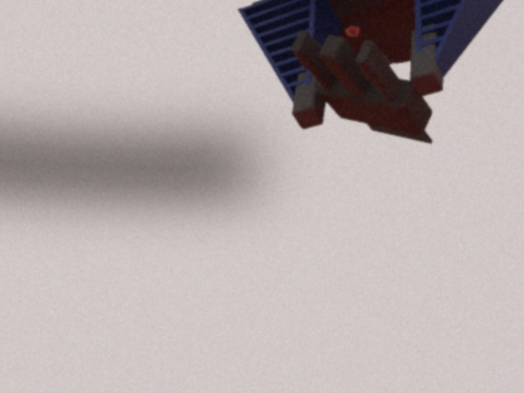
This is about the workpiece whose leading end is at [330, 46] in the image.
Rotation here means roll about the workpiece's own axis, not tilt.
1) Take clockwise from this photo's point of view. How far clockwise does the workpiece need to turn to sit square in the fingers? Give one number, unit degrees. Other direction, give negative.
-28
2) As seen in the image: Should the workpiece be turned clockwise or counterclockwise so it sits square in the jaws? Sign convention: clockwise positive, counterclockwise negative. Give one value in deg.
-28
